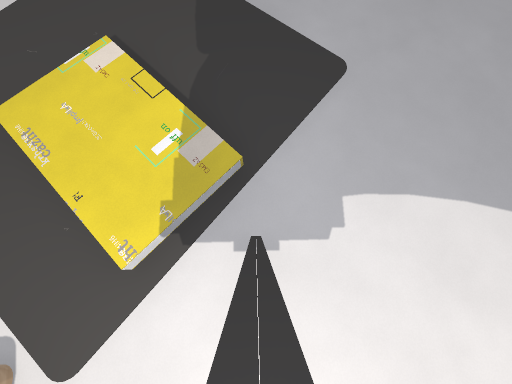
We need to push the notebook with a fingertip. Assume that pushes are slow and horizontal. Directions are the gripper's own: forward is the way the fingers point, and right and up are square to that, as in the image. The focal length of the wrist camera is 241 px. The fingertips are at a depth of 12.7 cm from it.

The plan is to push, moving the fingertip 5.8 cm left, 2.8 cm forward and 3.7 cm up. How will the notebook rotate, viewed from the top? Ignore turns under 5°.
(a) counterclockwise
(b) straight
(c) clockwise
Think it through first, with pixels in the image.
The push goes from (256, 246) to (155, 167).
In the image, it goes mostly left.
The center of mass is at (117, 138).
The push's line passes through the center of mass.
Pushing left, through the center of mass, slides it with almost no turn.
Answer: b
